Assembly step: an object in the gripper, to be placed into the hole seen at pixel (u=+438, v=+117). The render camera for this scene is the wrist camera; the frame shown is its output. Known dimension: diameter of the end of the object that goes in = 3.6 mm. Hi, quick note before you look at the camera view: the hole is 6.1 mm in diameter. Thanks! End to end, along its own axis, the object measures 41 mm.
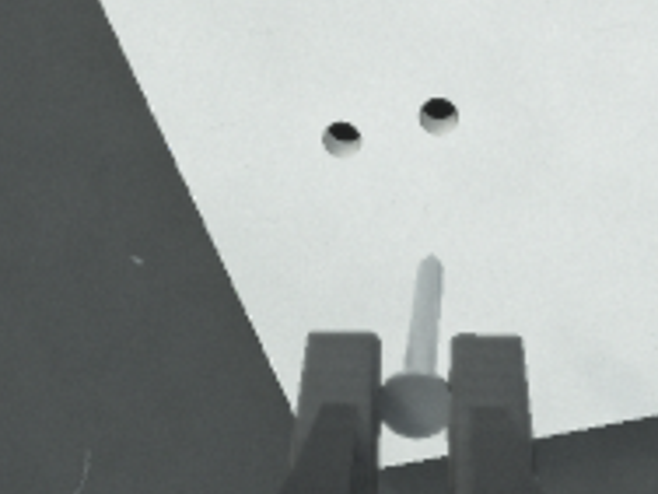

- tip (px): (432, 254)
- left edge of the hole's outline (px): (418, 116)
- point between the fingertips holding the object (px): (415, 375)
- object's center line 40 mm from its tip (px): (416, 401)
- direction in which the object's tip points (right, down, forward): [0.01, -0.49, 0.87]
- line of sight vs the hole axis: 22 deg
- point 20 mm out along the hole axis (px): (437, 175)
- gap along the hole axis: 20.4 mm
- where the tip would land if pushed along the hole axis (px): (434, 189)
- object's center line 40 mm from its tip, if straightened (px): (425, 443)

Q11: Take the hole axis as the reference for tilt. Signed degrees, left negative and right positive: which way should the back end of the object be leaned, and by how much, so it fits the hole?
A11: +2°

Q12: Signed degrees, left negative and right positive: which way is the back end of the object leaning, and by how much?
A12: -2°

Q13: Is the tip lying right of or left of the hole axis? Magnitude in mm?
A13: left, 0.4 mm

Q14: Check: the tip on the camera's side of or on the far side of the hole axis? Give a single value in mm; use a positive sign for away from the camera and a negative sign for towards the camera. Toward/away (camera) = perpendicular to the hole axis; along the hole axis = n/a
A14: 12.0

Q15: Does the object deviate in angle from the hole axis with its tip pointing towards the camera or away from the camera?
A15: away

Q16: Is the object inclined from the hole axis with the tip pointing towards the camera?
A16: no

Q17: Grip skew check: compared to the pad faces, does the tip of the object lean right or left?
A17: right
